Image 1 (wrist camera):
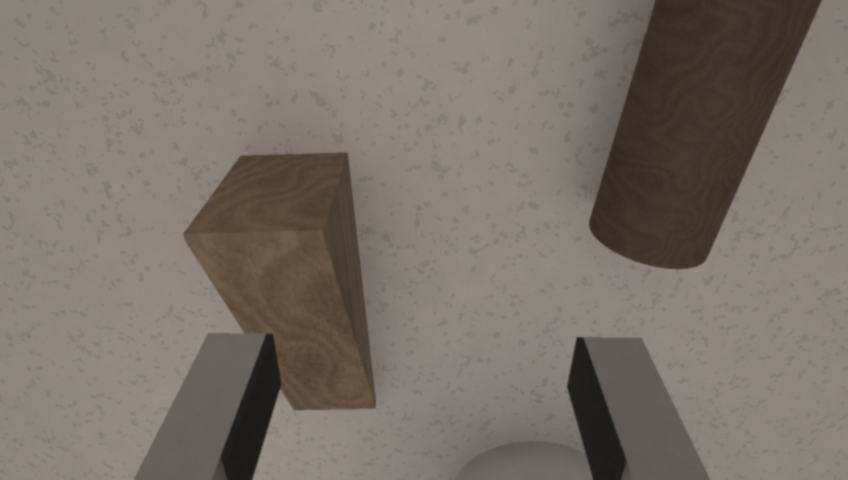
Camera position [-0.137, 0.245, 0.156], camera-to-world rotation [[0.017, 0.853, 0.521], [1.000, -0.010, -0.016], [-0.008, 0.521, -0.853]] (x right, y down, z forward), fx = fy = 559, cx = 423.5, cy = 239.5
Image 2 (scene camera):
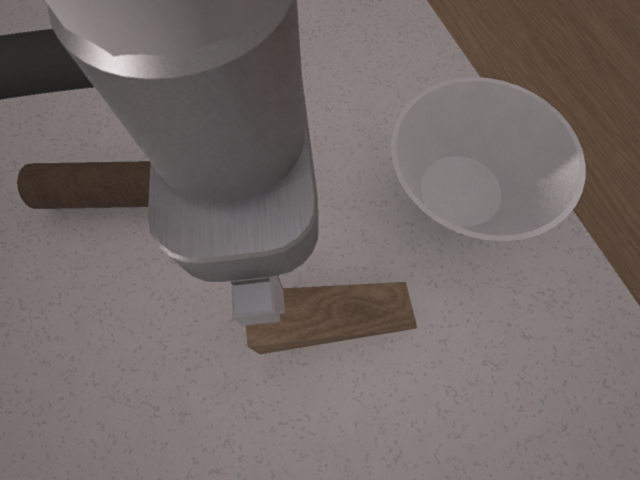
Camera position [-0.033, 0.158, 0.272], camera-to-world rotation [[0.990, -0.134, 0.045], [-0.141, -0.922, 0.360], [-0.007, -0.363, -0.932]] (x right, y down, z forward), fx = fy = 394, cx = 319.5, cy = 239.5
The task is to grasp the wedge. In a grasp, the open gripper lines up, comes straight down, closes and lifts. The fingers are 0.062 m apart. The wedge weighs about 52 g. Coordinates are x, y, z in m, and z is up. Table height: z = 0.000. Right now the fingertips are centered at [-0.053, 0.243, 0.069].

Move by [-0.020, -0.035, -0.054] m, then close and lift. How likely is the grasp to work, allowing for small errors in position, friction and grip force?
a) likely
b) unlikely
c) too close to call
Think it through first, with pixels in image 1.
Open fingertips: [185, 168] and [409, 170]
Their height above the table: 0.014 m
Way in: clear.
The fingers overlap it by 0.032 m from their tips.
Width at the pads: 0.032 m
Once gripped, the pads press on it head-on.
Weight: about 52 g
Center of mass: [302, 287], 0.037 m horizontally from the middle of where it's gripped
The pads can hold that.
Answer: a

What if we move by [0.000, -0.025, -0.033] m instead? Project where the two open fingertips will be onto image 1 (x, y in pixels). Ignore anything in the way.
[213, 271] and [449, 273]

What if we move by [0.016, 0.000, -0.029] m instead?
[312, 327] and [540, 329]

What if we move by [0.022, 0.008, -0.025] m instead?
[340, 352] and [570, 355]
